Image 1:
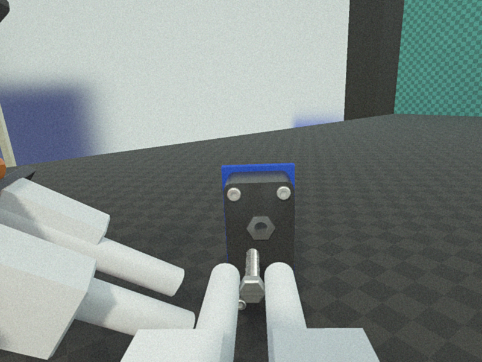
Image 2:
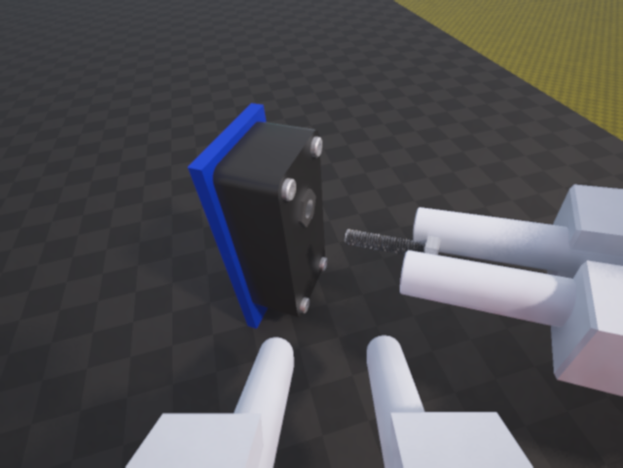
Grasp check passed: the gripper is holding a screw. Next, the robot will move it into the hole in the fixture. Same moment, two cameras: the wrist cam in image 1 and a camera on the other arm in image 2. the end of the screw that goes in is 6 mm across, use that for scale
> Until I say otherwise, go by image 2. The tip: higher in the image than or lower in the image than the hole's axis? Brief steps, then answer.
Tip at (346, 236), hole at (309, 208)
Gap along the axis ≈ 16.0 mm
Pushed straight in, it lands at (305, 227)
Its miss has a component of 18.9 px toward the bottom of the picture
Scale that way ≈ 2.69 px/mm
Offset = 18.9 / 2.69 = 7.0 mm
So: Lower
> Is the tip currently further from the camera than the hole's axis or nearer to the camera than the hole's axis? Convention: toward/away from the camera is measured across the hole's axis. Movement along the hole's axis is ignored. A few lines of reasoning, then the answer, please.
Image 2: tip at (346, 236), hole at (309, 208)
Image 1: tip at (252, 254), hole at (260, 228)
Let g be the gap along the axis, d the offset away from image 2's camera, and s the offset downward in image 2
s ≈ 7.0 mm
In image 2 it looks 15.5 mm out along the axis: 0.95 g + 0.31 d - 0.01 s = 15.5
In image 1 it looks -4.4 mm across the axis (right is positive): 0.69 d - 0.73 s = -4.4
Solving: g = 16.1 mm, d = 1.0 mm
So: Further
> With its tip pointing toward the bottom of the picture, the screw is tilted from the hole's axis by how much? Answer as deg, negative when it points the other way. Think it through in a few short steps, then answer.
Tip at (346, 236)
30 mm back along its center line: (432, 252)
If it were straight, that would be at (431, 256)
The difference has a component of 4.3 px toward the top of the picture
At about 2.96 px/mm, that's 4.3 / 2.96 = 1.5 mm
Its tail end leans asin(1.5 / 30) = 3° that way, so its tip points toward the bottom of the picture
So: +3
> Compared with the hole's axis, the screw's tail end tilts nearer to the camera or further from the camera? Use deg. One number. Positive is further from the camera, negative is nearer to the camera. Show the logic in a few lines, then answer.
If it were straight, the screw would be seen about 79° from end-on
It's seen about 76° from end-on
Its tail end leans 79 - 76 = 3° nearer to the camera, so its tip points further from the camera
So: -3
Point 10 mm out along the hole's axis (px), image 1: (261, 237)
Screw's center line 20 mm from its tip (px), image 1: (252, 276)
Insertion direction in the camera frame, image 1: [0.04, -0.29, 0.96]
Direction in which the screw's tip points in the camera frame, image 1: [0.04, -0.23, 0.97]
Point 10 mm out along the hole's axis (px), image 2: (334, 214)
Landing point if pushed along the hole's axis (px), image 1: (252, 238)
